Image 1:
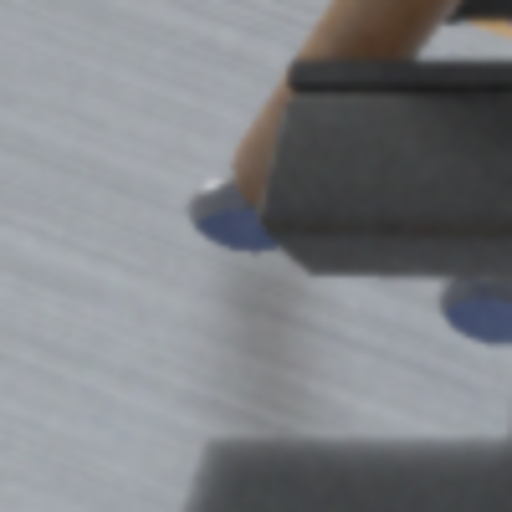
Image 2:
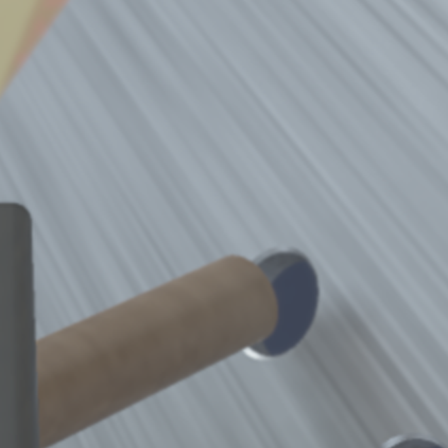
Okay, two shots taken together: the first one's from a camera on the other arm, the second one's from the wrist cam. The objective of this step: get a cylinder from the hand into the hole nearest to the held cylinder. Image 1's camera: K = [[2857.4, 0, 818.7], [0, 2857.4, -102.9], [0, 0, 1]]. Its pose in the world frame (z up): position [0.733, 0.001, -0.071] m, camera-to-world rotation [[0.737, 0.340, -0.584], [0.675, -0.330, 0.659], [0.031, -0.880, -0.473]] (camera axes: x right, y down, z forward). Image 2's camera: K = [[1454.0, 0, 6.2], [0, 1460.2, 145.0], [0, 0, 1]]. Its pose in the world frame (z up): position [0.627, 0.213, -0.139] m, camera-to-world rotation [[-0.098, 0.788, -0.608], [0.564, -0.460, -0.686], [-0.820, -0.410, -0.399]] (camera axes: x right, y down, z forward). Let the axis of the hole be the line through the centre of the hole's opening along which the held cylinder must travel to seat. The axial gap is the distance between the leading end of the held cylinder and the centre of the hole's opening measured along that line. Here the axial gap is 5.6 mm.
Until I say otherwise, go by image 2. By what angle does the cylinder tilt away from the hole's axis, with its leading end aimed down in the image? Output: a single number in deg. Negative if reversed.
-32

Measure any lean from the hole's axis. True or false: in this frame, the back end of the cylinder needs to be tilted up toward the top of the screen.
True

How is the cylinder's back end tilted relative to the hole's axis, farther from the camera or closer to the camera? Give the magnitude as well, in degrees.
closer, 8°

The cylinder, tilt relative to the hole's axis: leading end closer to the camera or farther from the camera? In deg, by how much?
farther, 8°

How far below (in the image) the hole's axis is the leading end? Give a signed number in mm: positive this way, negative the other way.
1

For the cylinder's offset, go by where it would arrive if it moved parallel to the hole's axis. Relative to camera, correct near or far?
Far
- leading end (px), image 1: (277, 169)
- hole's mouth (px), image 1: (249, 213)
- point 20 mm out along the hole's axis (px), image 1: (274, 34)
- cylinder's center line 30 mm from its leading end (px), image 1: (360, 50)
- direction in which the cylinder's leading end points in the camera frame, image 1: [-0.38, 0.40, 0.83]
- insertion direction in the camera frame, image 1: [-0.21, 0.84, 0.51]
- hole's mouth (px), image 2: (273, 302)
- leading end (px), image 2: (243, 298)
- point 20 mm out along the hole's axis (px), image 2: (117, 244)
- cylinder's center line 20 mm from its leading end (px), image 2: (78, 375)
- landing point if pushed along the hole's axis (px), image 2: (284, 313)
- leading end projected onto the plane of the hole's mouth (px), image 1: (270, 218)

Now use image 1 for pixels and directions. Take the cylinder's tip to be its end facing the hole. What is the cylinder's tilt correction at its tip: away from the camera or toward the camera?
The tip needs 32° toward the camera.

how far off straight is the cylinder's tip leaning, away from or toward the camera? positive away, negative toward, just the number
+32°
